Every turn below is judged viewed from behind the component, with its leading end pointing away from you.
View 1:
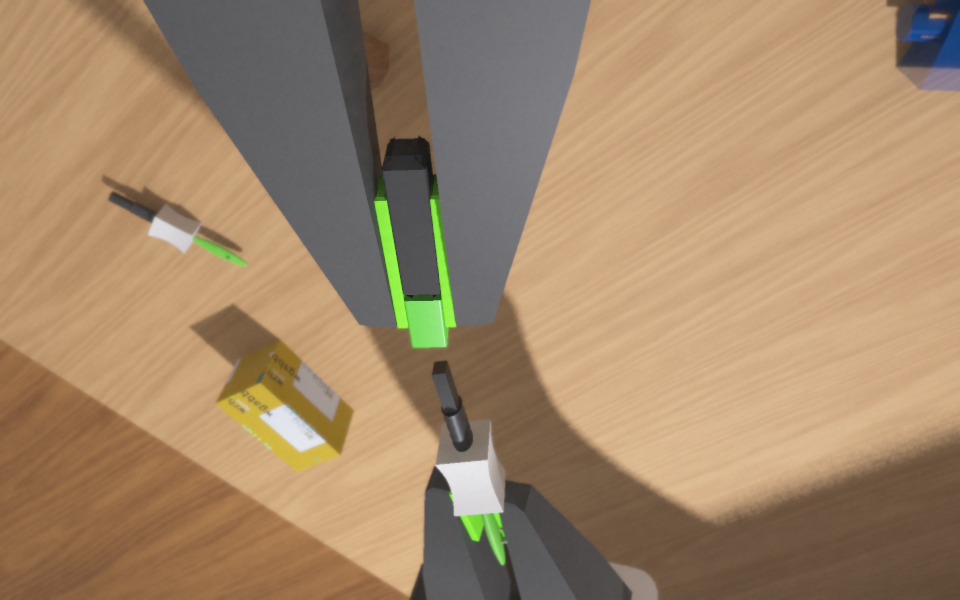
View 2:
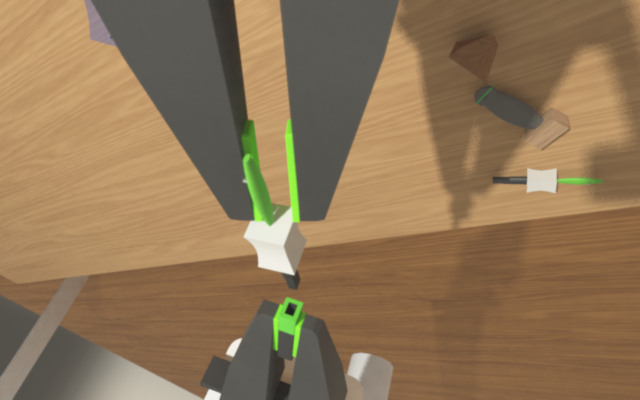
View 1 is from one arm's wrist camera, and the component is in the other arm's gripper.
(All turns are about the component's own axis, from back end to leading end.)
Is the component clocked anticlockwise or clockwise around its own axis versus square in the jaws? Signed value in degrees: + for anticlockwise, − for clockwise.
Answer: -15
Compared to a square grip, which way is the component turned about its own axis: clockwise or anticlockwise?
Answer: clockwise
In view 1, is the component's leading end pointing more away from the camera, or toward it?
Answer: toward
